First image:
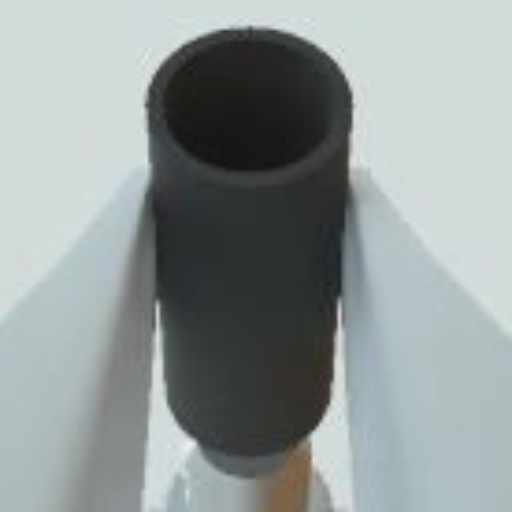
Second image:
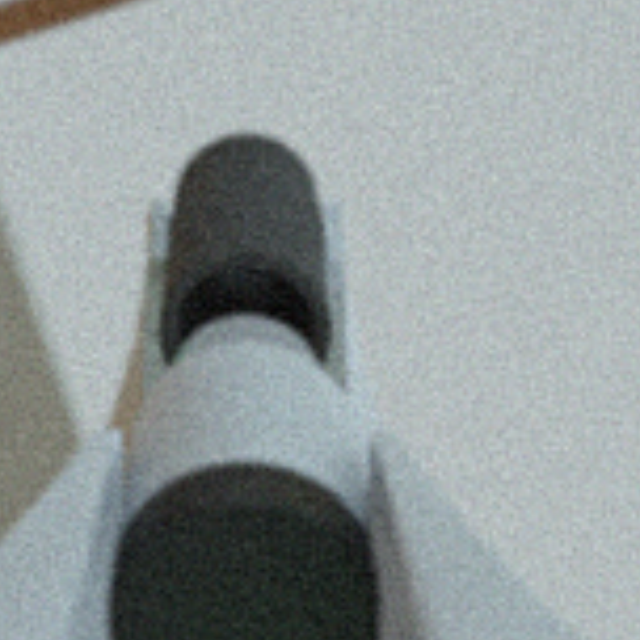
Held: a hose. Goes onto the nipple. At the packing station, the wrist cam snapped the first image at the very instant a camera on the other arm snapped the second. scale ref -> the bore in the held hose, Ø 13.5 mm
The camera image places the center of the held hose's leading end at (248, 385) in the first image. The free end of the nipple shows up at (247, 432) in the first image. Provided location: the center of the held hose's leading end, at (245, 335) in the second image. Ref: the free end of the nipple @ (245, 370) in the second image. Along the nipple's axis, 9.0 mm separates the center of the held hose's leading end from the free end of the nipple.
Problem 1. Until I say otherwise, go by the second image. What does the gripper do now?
It's lined up and straight, so slide it straight on.
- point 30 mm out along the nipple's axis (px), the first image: (248, 258)
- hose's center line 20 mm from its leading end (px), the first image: (249, 265)
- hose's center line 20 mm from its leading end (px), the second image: (245, 266)
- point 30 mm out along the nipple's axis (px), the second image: (246, 263)
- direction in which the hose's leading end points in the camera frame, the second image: [0.02, 0.41, -0.91]
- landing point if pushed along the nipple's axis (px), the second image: (245, 370)
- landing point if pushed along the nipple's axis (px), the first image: (248, 432)
